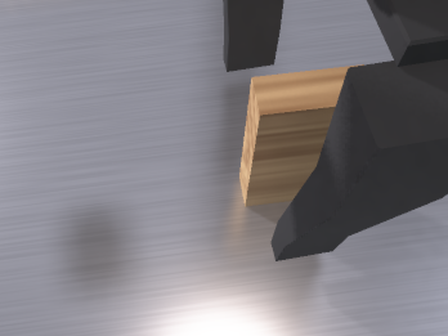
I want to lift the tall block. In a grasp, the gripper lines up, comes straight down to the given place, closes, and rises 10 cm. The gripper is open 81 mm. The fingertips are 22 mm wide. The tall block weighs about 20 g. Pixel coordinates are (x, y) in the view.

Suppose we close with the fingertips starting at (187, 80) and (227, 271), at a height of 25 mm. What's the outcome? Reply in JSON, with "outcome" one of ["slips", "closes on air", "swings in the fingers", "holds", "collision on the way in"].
{"outcome": "closes on air"}
